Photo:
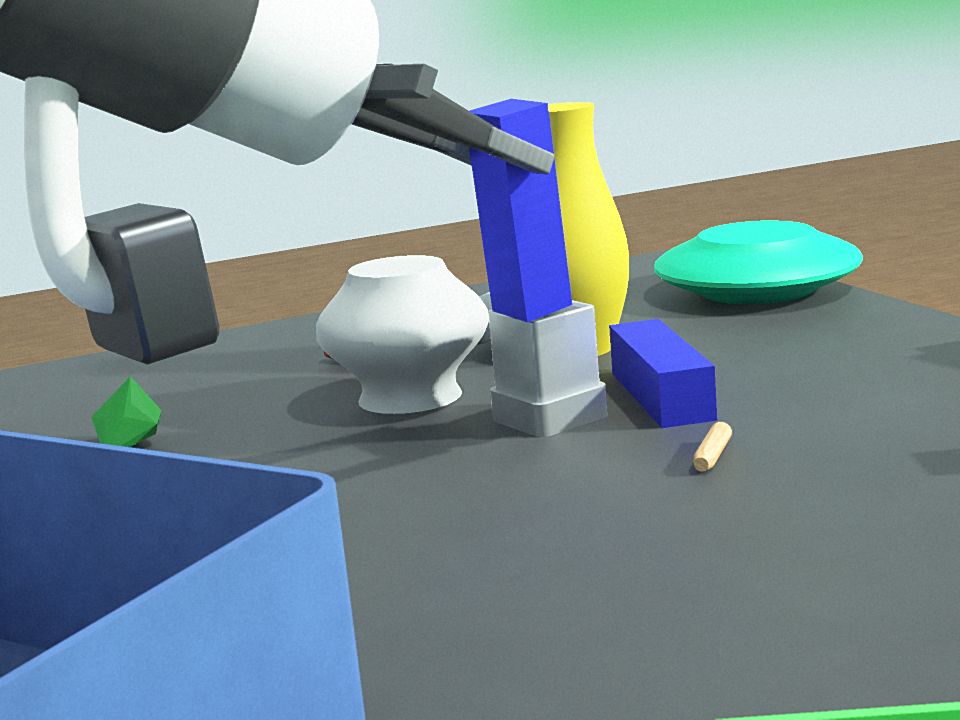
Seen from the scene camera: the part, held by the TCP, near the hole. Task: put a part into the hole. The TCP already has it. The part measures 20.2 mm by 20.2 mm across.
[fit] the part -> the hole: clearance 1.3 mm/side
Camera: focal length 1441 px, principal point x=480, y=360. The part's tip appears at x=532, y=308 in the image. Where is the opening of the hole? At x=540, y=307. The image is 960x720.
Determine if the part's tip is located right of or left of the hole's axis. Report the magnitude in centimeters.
Left, 0.30 cm

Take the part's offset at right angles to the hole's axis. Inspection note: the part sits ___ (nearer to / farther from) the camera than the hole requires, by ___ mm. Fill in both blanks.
Nearer to, 10.2 mm

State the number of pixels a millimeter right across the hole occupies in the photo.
2.8

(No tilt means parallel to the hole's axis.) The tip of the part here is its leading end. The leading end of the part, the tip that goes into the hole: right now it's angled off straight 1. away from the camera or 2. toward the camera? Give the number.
1

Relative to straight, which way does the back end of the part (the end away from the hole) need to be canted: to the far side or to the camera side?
Far side

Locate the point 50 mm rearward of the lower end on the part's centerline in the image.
x=513, y=170

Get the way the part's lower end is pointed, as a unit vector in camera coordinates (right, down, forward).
[0.14, 0.92, 0.36]

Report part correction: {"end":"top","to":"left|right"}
{"end":"top","to":"right"}

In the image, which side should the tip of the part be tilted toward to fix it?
Left

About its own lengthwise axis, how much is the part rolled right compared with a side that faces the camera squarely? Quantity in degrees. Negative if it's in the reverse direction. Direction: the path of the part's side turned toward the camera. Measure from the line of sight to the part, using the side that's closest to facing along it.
36

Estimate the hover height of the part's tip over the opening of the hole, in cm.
0.28 cm

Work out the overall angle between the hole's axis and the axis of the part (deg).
6°
